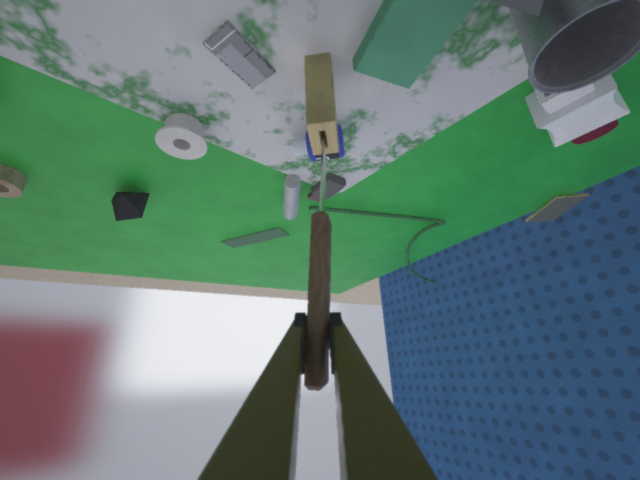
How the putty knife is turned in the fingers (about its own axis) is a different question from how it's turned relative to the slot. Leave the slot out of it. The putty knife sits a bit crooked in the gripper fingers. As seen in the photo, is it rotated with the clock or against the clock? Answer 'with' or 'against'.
against
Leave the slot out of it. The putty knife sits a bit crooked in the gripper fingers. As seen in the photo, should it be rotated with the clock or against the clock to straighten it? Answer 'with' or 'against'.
with
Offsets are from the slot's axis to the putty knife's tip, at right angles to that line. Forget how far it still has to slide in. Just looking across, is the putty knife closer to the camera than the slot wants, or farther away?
farther away
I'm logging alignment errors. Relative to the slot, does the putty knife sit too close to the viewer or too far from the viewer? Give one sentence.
It sits too far from the viewer.
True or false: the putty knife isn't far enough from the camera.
False
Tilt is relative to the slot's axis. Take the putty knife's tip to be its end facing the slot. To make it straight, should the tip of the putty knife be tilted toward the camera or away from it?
The tip should be tilted 4° away from the camera.
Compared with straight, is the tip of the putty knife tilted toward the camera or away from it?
The tip is tilted 4° toward the camera.
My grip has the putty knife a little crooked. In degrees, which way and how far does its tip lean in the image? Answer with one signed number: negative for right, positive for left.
-4°
